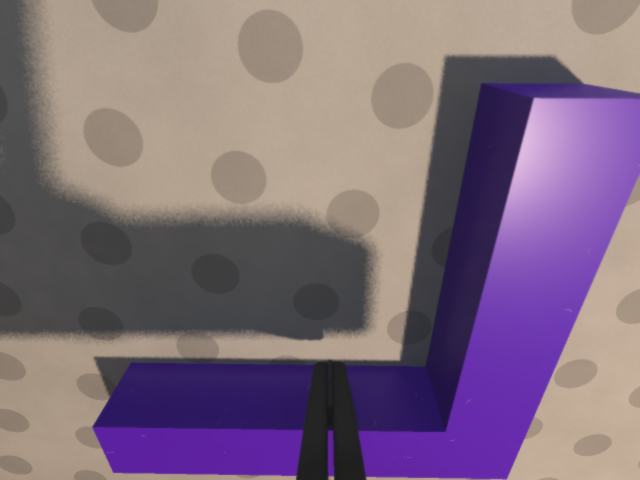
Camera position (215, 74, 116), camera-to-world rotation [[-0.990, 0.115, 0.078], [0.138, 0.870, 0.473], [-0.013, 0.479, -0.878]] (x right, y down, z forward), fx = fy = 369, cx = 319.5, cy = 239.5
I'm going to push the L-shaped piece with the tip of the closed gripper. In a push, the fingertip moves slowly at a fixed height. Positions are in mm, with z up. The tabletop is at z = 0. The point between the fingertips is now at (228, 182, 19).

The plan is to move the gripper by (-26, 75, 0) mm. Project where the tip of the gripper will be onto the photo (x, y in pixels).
(405, 479)

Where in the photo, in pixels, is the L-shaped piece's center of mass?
(380, 368)

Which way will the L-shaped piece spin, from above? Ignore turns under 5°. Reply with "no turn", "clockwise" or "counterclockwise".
counterclockwise
